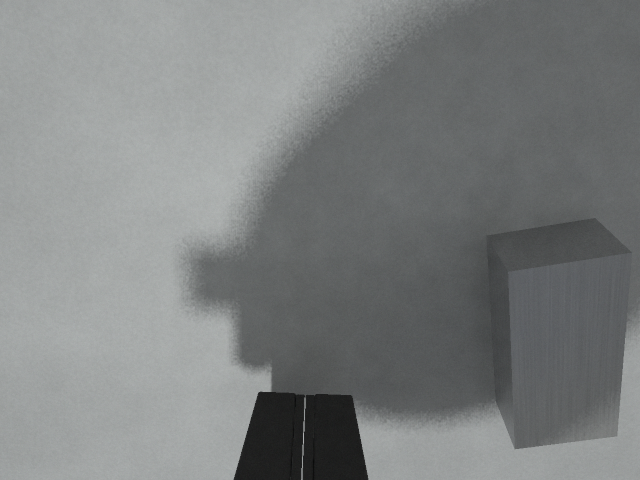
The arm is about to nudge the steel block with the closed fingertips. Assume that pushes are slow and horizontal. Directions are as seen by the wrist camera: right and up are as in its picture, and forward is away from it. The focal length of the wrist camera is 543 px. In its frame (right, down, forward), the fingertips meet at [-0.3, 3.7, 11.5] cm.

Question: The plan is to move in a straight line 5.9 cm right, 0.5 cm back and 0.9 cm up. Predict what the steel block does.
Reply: It slides, and turns counterclockwise by about 60° (seen from above).

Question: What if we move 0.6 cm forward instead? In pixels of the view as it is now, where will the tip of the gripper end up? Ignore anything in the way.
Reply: [305, 404]

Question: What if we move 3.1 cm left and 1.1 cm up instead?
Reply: [159, 362]
